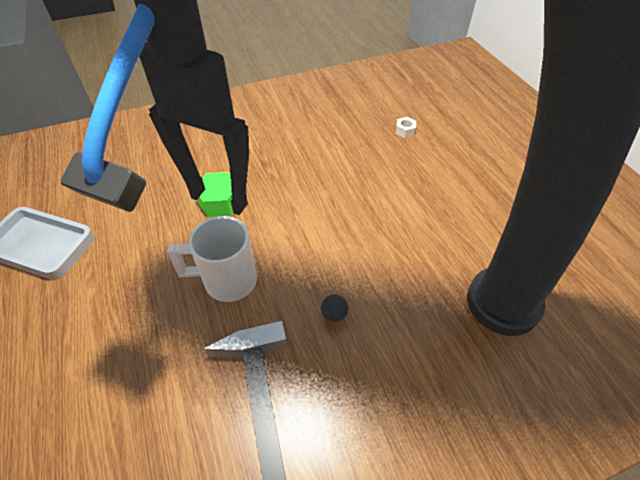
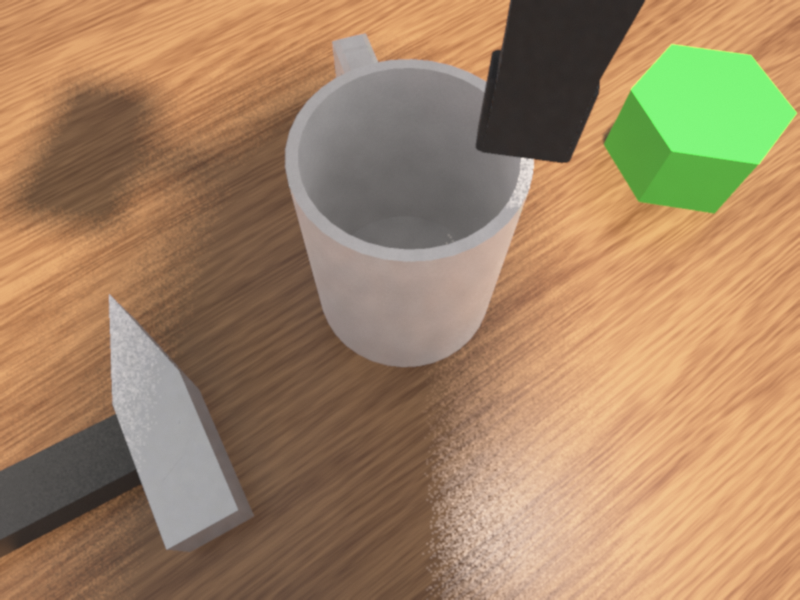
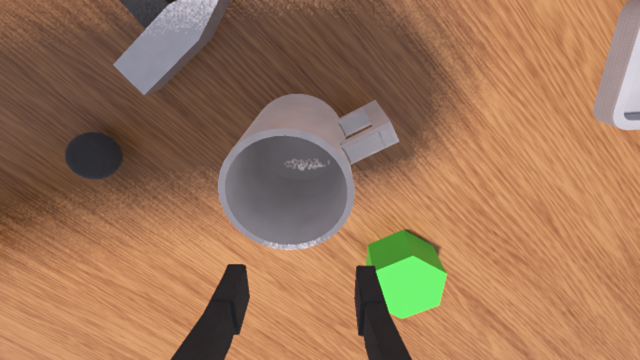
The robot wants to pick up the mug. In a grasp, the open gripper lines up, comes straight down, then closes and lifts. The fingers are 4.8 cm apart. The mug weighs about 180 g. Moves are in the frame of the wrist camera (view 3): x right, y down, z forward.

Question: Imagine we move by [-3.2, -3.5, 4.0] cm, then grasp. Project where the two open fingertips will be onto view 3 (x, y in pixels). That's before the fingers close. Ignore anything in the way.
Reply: [208, 197] and [292, 198]

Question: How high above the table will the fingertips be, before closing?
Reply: 6.9 cm

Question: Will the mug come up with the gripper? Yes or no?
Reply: Yes

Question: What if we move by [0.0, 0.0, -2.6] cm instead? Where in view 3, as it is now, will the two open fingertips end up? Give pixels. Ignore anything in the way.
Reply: [232, 303] and [362, 304]

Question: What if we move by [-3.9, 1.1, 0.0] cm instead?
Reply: [161, 306] and [267, 307]

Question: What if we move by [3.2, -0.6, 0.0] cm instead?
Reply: [320, 267] and [426, 268]

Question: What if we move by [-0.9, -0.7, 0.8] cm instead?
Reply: [233, 260] and [334, 261]

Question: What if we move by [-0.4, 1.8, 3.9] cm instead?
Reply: [256, 291] and [340, 291]

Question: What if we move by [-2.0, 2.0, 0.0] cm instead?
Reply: [203, 326] and [309, 327]

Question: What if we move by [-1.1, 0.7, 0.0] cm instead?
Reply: [223, 295] and [329, 297]
